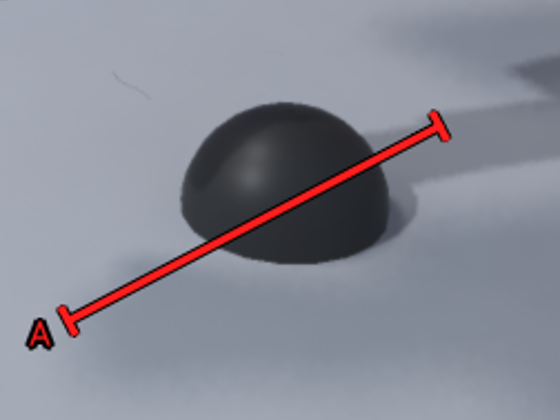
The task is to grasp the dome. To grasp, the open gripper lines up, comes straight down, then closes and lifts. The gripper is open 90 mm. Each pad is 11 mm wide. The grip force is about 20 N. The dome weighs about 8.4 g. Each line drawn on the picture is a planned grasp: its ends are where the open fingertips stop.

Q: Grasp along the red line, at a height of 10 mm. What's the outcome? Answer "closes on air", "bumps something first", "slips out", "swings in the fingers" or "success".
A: slips out
